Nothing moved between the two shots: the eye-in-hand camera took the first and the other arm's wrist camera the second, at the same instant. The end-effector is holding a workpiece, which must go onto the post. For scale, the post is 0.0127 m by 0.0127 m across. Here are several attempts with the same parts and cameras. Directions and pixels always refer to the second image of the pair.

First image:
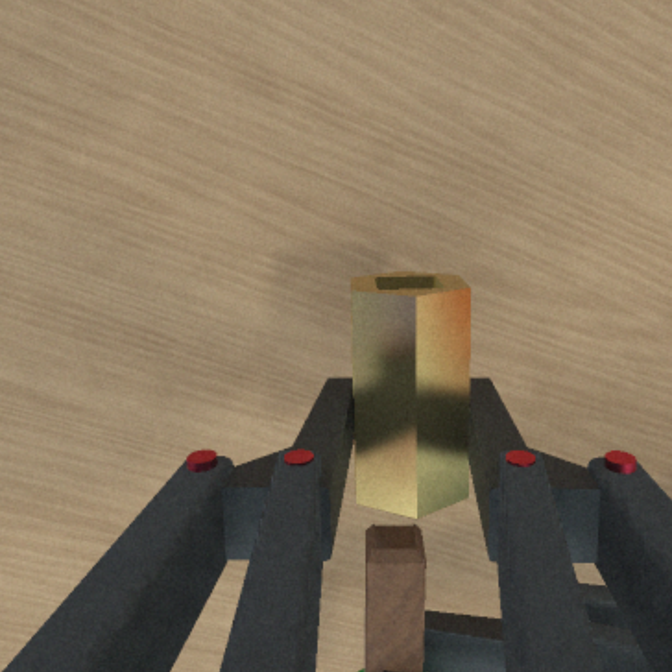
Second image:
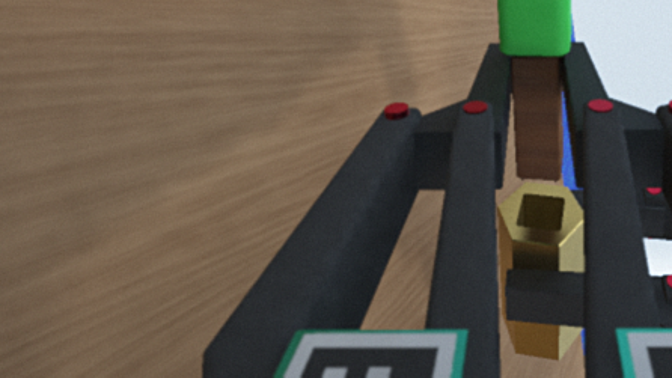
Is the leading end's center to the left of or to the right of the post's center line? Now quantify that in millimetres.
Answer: Left, 0.2 mm
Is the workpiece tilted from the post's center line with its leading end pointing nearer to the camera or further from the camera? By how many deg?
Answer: Nearer, 2°
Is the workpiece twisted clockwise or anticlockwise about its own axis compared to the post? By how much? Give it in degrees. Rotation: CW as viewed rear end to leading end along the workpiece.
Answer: Anticlockwise, 2°
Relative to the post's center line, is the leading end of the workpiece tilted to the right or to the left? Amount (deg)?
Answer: Right, 1°
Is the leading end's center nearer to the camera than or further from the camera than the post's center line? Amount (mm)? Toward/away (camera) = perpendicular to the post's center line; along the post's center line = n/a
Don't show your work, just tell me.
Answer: Nearer, 2.8 mm

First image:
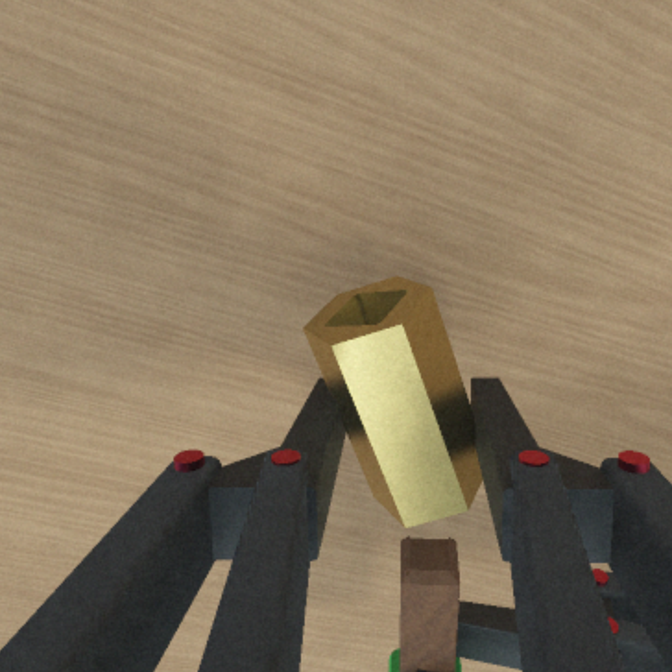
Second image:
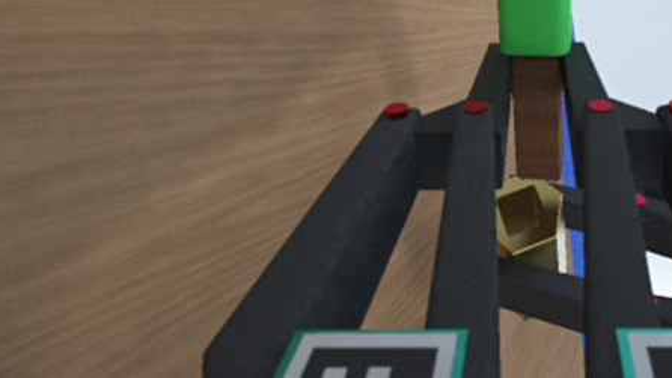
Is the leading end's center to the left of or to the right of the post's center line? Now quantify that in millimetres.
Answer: Left, 6.1 mm
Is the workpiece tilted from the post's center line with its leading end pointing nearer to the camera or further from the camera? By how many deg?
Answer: Nearer, 18°
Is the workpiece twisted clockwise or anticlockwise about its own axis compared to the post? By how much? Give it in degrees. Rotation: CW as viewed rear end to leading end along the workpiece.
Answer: Clockwise, 26°
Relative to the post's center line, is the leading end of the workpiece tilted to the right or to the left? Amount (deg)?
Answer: Left, 3°
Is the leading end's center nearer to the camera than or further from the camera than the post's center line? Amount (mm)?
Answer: Further, 0.6 mm

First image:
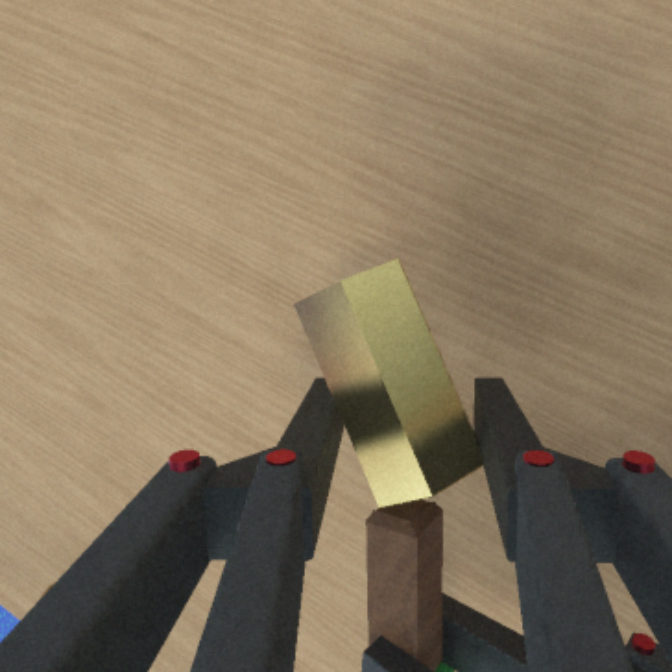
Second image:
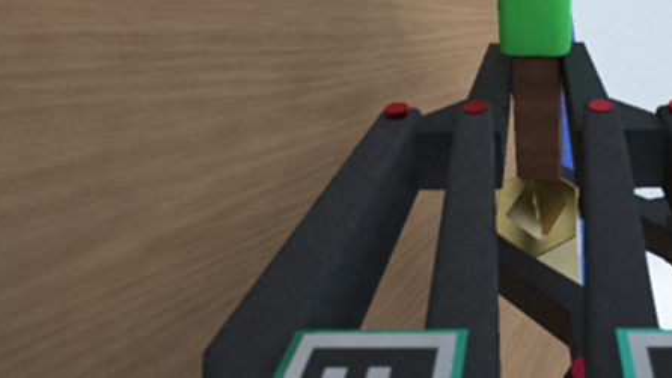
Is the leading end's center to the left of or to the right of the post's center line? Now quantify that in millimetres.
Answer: Left, 1.6 mm
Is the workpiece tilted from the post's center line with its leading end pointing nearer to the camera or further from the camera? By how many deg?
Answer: Nearer, 26°
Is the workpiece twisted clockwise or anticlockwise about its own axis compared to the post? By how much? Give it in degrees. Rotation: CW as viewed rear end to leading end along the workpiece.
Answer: Anticlockwise, 29°
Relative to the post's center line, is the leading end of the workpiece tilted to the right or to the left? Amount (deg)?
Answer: Left, 4°
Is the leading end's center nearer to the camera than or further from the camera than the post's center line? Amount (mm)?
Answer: Nearer, 6.3 mm
